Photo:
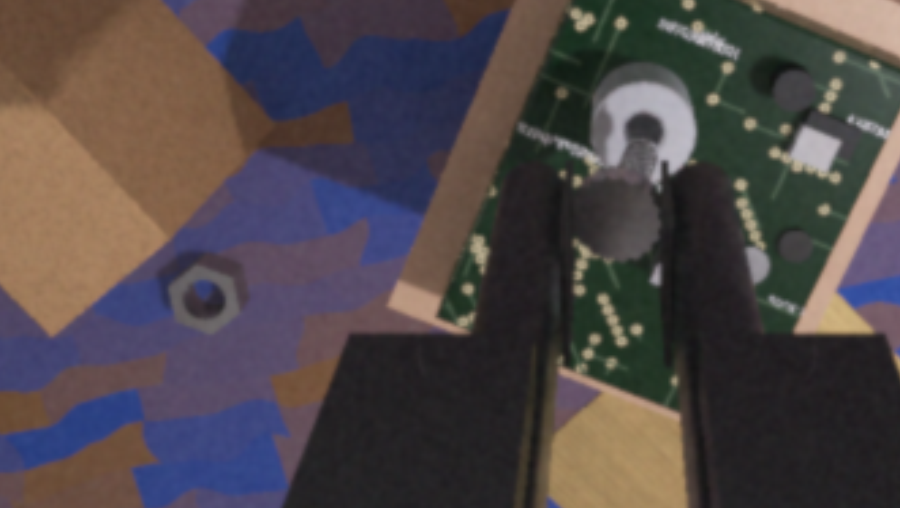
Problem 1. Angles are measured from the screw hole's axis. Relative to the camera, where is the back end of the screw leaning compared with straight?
Away from the camera
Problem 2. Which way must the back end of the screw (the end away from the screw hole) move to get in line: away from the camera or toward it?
Toward it
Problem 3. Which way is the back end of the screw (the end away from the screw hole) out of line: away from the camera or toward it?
Away from the camera
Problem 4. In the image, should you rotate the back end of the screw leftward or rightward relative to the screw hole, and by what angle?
Rightward, 12°
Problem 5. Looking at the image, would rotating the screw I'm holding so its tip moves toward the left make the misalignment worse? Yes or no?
No
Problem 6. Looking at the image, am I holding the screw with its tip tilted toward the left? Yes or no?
No
